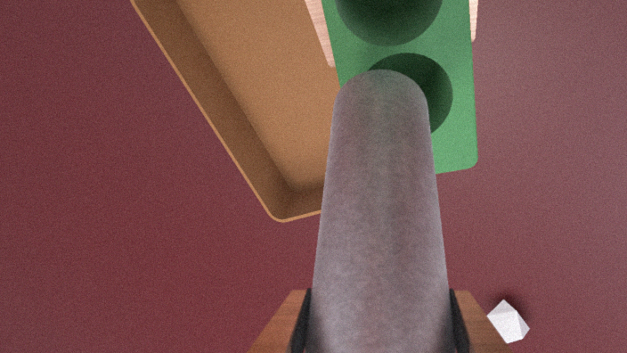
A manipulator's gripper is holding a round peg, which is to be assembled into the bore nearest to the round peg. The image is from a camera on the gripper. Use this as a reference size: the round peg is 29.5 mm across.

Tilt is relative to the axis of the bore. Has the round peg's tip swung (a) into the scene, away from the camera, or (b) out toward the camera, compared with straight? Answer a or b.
b

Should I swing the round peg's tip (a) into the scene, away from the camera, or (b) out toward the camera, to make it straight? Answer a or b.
a

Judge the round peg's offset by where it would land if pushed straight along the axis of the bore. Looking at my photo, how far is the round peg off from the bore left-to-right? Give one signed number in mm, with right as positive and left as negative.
-8.5 mm

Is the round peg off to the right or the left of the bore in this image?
The left

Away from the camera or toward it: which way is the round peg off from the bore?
toward

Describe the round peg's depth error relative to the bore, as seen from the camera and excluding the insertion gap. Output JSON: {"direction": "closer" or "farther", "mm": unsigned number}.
{"direction": "closer", "mm": 6.6}

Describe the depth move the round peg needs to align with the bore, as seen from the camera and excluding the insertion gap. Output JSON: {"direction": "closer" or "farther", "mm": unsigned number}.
{"direction": "farther", "mm": 6.6}

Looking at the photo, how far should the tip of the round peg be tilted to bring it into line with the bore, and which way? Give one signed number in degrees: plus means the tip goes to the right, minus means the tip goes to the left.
-4°
